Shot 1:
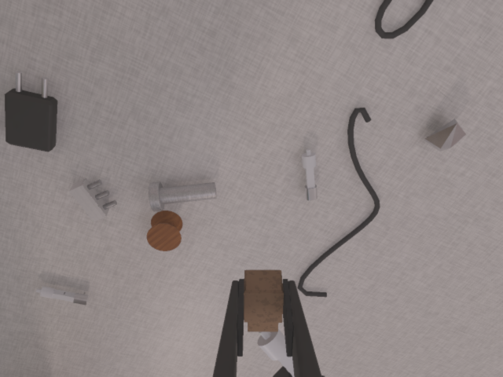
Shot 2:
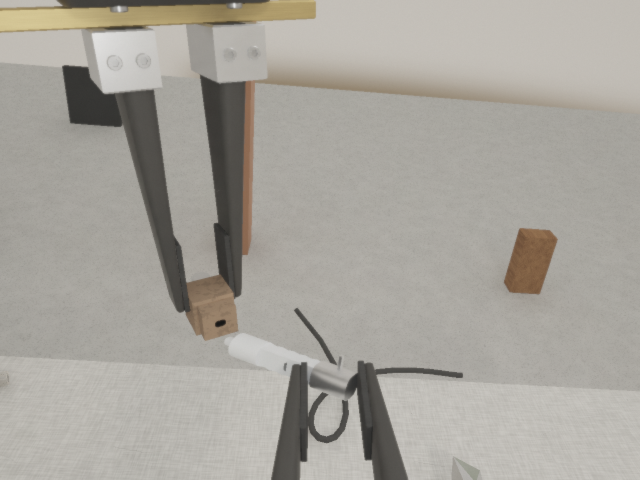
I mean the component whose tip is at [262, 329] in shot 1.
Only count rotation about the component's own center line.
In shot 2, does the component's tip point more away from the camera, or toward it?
Away

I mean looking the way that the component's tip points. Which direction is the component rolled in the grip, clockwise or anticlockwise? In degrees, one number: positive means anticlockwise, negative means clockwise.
-21

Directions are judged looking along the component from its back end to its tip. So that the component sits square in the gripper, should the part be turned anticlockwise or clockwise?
Anticlockwise

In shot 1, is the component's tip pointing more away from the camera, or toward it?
Toward
